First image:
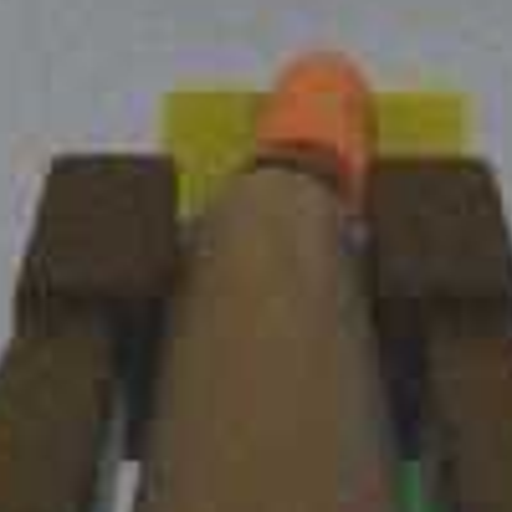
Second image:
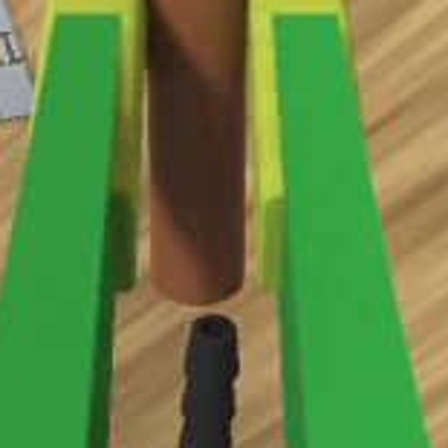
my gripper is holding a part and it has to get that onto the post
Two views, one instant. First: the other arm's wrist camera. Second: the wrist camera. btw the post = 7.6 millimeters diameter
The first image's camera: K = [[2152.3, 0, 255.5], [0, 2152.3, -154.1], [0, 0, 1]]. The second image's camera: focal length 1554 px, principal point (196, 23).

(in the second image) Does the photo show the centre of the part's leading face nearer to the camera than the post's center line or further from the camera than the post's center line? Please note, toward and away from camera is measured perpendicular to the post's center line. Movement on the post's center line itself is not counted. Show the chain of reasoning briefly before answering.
Leading end at (198, 279), post at (214, 328)
Gap along the axis ≈ 10.3 mm
Pushed straight on, it lands at (193, 343)
Its miss has a component of 17.2 px nearer to the camera
Scale that way ≈ 5.01 px/mm
Offset = 17.2 / 5.01 = 3.4 mm
Final answer: Nearer

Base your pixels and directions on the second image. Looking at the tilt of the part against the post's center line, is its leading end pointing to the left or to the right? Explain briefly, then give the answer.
Leading end at (198, 279)
30 mm back along its center line: (196, 67)
If it were straight, that would be at (212, 70)
The difference has a component of 15.5 px to the left
At about 8.62 px/mm, that's 15.5 / 8.62 = 1.8 mm
Its tail end leans asin(1.8 / 30) = 3° that way, so its leading end points to the right
Final answer: Right

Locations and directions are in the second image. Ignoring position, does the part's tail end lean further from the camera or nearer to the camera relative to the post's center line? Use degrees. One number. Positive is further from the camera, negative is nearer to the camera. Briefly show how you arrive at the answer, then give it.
If it were straight, the part would be seen about 53° from end-on
It's seen about 54° from end-on
Its tail end leans 54 - 53 = 1° further from the camera, so its leading end points nearer to the camera
Final answer: 1
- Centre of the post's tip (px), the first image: (271, 185)
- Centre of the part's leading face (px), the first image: (300, 199)
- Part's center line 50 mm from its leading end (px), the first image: (320, 104)
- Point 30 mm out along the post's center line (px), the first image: (271, 128)
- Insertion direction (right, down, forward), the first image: [-0.01, 0.03, -1.00]
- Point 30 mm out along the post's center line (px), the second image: (229, 132)
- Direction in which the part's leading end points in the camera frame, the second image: [0.00, 0.89, 0.45]
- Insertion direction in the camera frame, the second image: [-0.05, 0.88, 0.47]
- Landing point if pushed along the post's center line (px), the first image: (302, 222)
